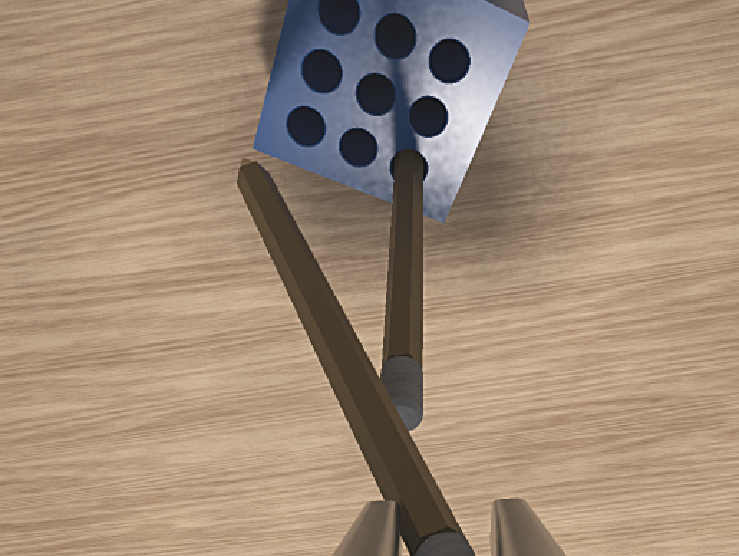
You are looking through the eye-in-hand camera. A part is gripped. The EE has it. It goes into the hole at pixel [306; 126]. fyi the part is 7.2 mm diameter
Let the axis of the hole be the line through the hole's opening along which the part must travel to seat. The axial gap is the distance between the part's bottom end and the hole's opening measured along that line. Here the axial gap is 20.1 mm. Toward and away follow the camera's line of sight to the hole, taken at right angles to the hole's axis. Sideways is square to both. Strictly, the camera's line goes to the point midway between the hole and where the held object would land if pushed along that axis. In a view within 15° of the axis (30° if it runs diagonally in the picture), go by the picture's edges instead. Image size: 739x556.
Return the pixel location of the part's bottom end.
(243, 159)
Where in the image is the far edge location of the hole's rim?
(299, 144)
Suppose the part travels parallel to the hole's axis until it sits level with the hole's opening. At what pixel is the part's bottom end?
(257, 125)
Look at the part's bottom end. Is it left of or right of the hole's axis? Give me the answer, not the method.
left
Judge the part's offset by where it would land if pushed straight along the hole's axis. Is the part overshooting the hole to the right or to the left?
left
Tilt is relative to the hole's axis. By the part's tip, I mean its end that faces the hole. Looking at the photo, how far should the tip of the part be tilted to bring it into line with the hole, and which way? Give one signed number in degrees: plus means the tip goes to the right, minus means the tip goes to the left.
19°
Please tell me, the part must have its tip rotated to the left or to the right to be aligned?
To the right.
